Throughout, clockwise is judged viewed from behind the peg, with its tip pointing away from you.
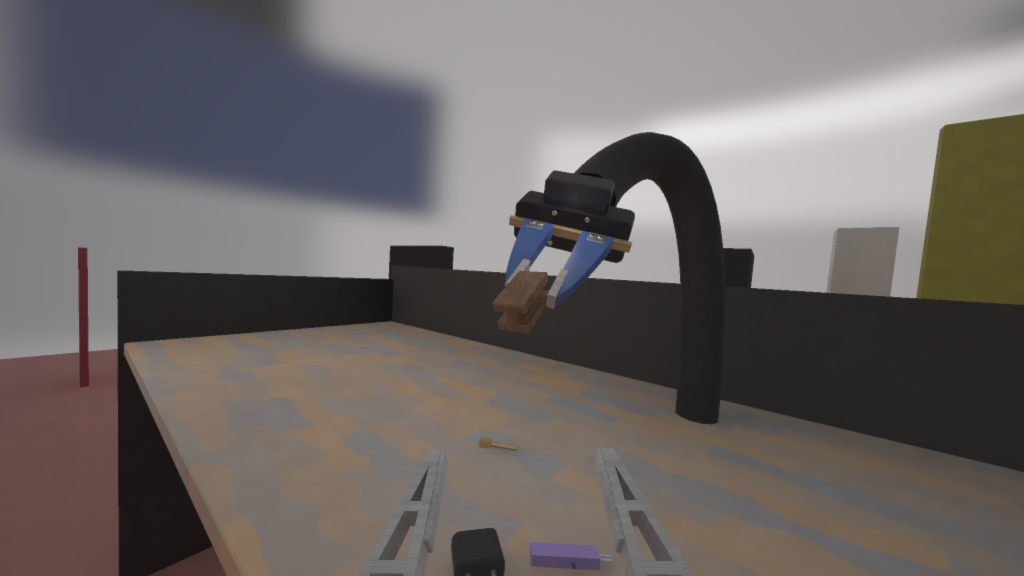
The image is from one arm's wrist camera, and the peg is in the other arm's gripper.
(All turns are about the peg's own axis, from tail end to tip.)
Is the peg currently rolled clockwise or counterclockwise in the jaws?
clockwise

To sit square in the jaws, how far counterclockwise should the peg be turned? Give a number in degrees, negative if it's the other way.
16
